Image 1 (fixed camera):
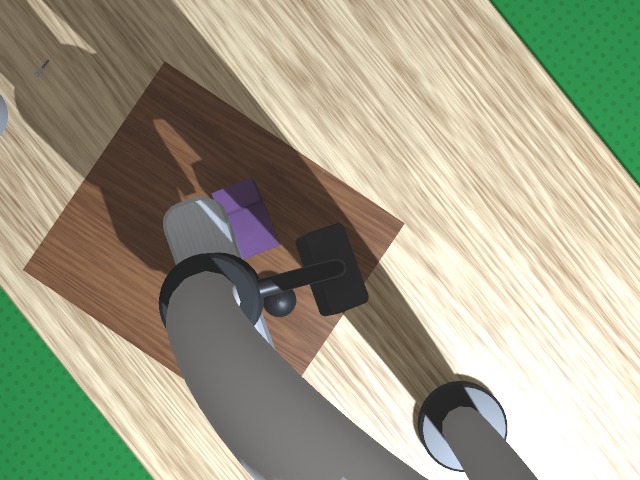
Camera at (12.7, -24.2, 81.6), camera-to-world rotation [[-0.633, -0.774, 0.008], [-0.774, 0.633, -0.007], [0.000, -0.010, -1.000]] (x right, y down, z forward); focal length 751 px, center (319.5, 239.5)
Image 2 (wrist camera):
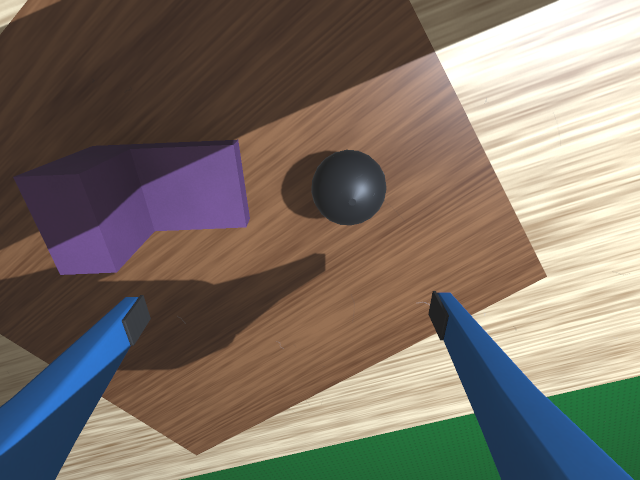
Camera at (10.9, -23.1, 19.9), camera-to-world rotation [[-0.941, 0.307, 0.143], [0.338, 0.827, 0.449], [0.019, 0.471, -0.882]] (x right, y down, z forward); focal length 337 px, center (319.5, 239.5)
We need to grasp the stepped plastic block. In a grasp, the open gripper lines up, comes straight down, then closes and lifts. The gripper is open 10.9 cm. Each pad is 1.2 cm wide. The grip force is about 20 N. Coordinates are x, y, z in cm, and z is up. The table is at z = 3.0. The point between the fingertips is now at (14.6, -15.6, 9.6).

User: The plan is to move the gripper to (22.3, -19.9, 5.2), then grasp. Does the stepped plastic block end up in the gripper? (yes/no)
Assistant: yes
